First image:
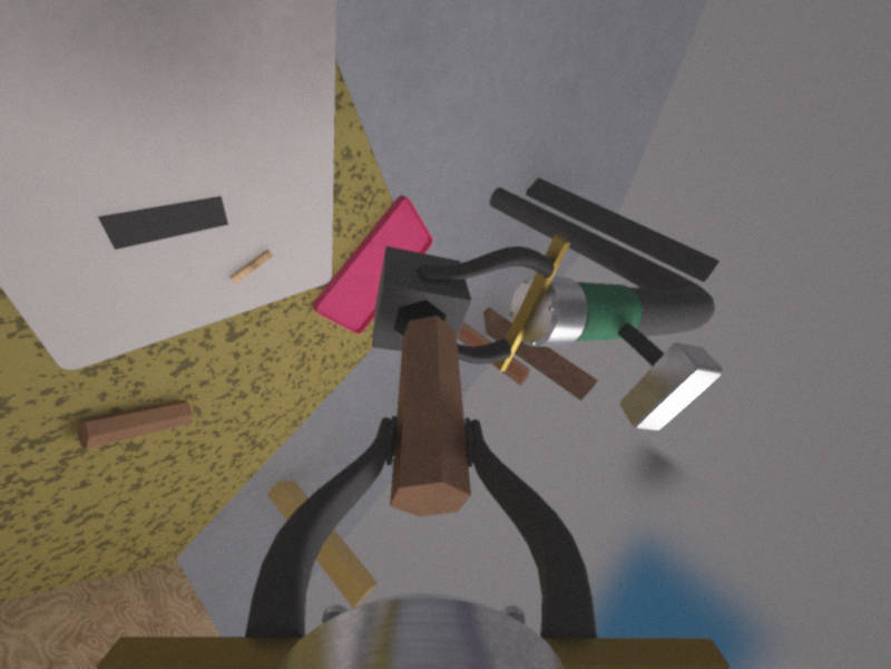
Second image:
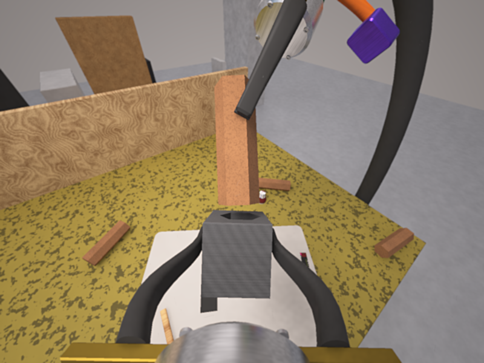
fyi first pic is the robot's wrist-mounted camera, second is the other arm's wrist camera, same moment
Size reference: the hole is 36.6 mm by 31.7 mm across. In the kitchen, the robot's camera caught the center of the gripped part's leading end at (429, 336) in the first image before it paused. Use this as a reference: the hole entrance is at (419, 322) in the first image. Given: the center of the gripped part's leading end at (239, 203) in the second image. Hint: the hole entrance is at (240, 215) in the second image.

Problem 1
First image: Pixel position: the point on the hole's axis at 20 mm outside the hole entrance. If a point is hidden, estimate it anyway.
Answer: (421, 341)
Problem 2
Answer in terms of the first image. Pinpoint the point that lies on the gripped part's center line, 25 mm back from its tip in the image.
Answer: (429, 364)
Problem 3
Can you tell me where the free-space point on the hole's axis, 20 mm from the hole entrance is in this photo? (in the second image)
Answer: (241, 193)
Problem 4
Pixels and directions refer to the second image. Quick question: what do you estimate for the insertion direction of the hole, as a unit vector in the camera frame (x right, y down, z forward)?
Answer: [-0.03, 1.00, 0.01]
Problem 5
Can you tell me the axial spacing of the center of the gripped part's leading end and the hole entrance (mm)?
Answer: 11
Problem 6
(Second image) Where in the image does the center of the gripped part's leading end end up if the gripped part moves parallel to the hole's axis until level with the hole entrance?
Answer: (238, 217)
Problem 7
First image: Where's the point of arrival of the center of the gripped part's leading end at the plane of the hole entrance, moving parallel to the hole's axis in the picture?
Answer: (427, 325)
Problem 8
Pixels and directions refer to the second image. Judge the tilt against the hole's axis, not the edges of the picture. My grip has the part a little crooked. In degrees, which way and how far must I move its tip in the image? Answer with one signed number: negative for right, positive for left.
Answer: 4°
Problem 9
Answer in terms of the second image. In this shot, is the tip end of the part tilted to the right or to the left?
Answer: It's tilted to the right.
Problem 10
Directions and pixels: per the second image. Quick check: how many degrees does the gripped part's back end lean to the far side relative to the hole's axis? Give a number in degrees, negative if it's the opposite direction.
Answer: 3
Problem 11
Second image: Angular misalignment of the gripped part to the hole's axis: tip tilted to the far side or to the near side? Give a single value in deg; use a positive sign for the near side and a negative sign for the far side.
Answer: 3
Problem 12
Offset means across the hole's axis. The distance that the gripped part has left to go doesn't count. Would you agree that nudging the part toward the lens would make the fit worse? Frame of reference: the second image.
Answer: Yes
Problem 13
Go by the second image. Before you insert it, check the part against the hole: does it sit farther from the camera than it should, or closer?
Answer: Closer
